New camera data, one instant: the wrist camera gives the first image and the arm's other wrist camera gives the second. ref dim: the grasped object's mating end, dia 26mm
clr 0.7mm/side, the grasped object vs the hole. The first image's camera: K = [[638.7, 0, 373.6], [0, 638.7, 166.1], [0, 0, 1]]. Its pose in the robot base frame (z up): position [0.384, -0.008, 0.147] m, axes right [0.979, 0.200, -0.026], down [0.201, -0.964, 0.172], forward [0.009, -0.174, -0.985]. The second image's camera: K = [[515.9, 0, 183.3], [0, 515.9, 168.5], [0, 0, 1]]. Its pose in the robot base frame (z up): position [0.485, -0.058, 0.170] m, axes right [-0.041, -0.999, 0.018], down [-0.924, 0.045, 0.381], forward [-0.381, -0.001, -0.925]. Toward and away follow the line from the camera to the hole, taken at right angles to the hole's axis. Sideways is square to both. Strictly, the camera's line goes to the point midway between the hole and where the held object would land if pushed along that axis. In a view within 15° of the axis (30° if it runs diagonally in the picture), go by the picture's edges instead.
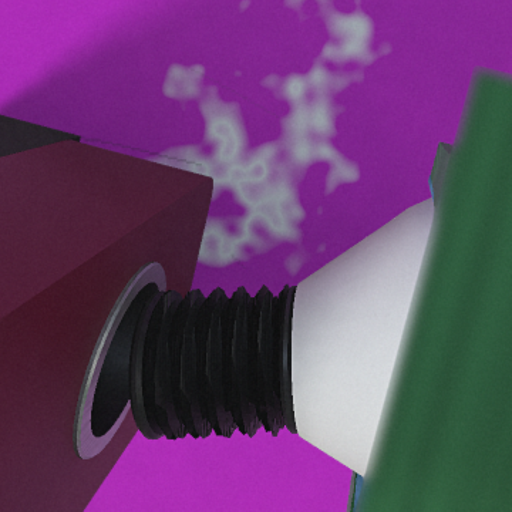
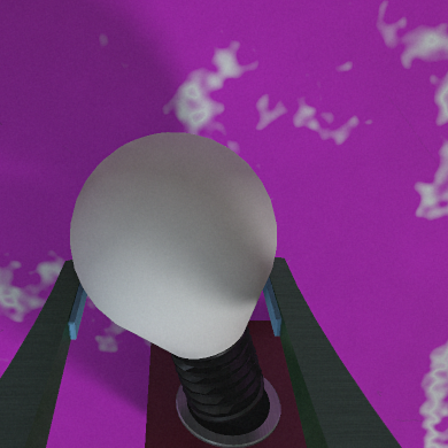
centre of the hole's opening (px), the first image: [128, 357]
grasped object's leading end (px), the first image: [154, 363]
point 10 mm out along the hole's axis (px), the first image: [182, 371]
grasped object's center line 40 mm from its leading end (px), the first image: [380, 353]
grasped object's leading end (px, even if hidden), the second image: [226, 391]
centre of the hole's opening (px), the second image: [228, 400]
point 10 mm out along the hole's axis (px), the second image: [229, 376]
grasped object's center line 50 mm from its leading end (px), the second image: [183, 262]
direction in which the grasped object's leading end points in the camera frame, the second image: [0.28, 0.90, 0.34]
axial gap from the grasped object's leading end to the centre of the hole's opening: 5 mm
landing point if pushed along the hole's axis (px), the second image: [225, 403]
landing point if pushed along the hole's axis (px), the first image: [126, 356]
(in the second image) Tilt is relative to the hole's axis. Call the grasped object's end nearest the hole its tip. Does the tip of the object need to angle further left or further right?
Further left
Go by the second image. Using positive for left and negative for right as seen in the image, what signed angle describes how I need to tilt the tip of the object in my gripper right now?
17°
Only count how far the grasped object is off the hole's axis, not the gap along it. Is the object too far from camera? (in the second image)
No
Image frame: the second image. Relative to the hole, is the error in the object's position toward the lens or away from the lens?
Toward the lens
